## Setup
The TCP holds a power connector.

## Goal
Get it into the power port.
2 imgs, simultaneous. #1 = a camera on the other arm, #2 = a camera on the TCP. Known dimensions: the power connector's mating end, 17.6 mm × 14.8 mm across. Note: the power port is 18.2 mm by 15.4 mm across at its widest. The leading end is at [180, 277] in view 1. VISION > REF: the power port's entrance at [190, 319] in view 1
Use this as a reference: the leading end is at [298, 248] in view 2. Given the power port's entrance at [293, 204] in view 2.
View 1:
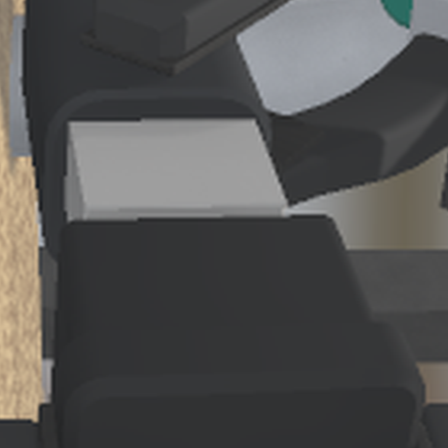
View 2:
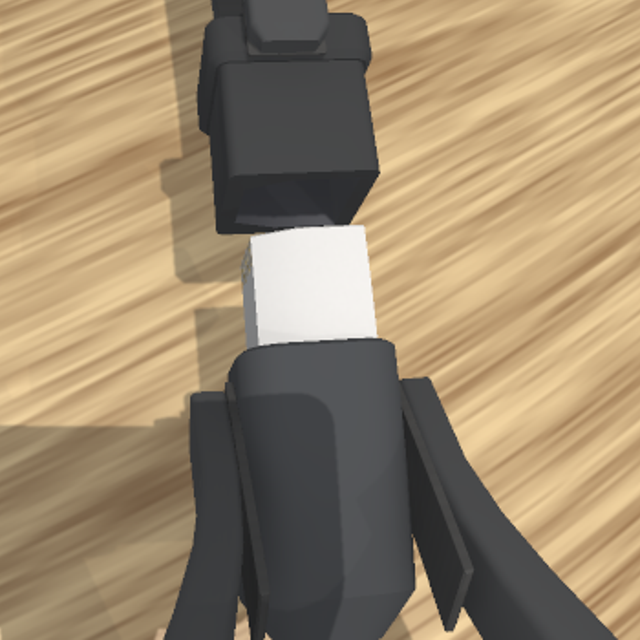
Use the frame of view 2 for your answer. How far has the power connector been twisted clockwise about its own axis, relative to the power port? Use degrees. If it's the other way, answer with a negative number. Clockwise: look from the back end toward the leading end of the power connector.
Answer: 0

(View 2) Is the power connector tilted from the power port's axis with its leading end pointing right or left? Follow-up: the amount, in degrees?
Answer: 0°

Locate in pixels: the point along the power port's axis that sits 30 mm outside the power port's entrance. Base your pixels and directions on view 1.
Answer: [146, 145]

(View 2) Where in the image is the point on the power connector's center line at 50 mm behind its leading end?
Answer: [325, 617]

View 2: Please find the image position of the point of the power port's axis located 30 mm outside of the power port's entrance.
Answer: [313, 417]

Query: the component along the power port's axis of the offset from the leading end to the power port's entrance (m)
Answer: 0.0064 m

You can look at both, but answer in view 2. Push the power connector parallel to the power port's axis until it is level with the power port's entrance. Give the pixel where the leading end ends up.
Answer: [293, 204]

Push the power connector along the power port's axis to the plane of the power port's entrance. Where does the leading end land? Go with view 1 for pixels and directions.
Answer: [190, 319]
